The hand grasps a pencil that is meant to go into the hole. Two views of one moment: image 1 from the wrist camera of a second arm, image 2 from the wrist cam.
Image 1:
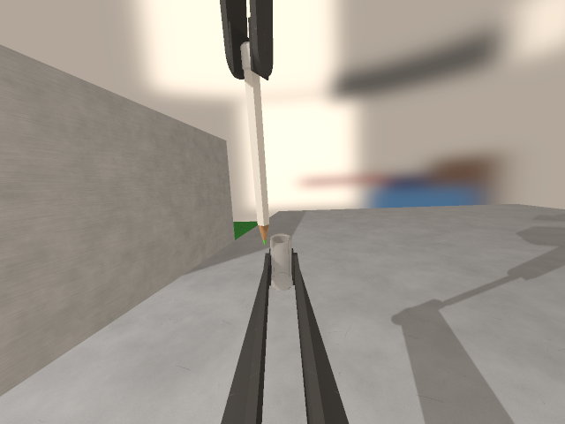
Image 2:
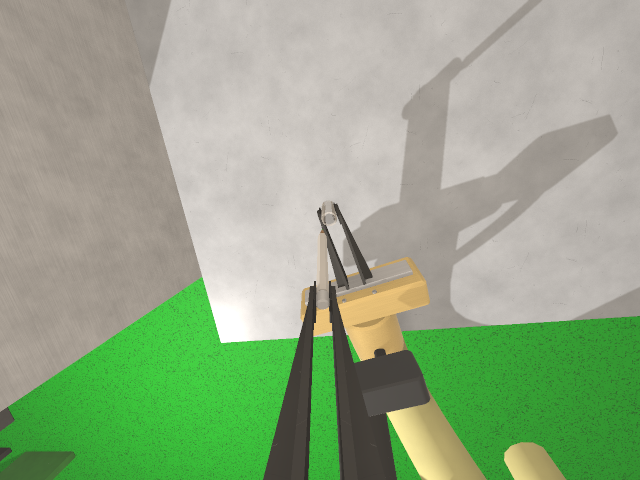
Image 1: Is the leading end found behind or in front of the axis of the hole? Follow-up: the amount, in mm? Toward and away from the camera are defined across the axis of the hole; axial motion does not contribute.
6.8 mm in front
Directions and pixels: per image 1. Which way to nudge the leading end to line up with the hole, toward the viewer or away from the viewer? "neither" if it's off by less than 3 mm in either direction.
away
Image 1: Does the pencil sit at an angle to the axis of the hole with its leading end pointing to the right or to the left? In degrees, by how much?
1° right
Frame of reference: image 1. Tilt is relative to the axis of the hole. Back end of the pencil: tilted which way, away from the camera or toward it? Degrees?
Toward the camera, 2°
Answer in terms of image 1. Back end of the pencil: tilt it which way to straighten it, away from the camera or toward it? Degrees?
Away from the camera, 2°
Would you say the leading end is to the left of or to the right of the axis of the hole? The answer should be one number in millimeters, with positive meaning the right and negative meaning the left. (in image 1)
-9.9
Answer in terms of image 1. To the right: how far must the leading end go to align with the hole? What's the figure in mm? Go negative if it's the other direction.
9.9
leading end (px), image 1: [265, 244]
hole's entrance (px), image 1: [280, 238]
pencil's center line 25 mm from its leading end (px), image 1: [262, 205]
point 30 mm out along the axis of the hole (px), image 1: [279, 192]
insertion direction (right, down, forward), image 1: [0.02, 0.94, 0.35]
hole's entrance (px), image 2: [329, 219]
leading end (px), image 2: [322, 229]
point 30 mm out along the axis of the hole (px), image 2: [330, 232]
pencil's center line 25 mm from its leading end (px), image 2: [322, 242]
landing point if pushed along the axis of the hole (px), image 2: [322, 229]
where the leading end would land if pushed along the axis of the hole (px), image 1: [265, 244]
